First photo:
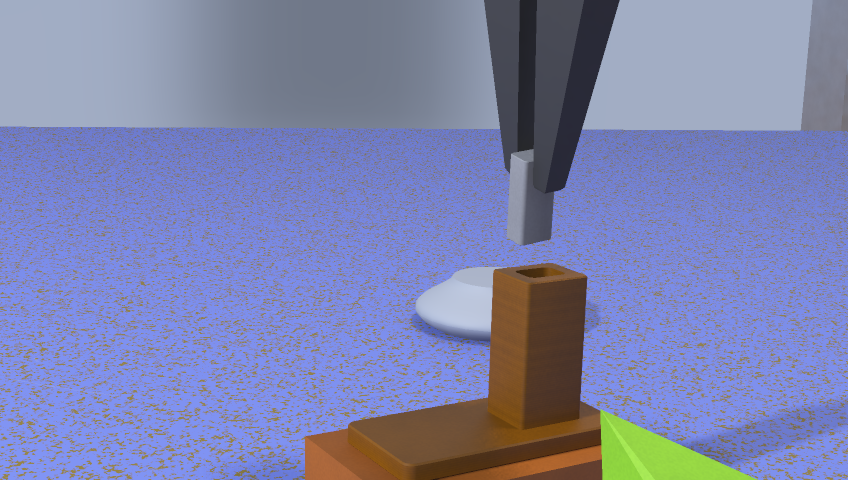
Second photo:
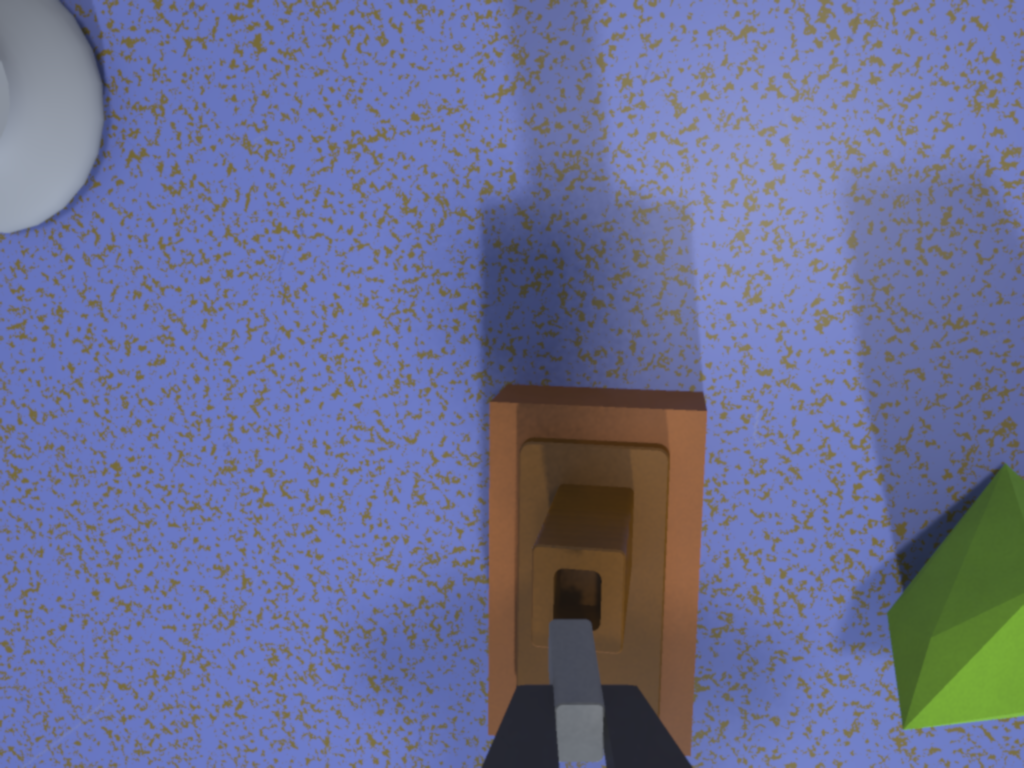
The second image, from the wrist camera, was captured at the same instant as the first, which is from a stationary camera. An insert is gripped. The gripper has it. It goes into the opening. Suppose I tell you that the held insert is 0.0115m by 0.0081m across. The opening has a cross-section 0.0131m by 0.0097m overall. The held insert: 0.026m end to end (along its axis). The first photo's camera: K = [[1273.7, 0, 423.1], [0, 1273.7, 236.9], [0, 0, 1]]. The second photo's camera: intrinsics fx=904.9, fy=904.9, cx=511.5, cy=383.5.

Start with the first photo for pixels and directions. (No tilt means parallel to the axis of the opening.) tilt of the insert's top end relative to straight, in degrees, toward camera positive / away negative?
+12°
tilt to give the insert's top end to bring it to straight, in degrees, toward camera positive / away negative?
-12°
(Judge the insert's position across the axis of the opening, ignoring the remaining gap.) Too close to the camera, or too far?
Too close.
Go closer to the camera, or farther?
Farther.
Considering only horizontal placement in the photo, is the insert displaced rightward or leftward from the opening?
It's displaced leftward.
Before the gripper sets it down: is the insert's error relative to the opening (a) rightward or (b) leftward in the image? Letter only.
b
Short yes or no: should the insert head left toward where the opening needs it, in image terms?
No
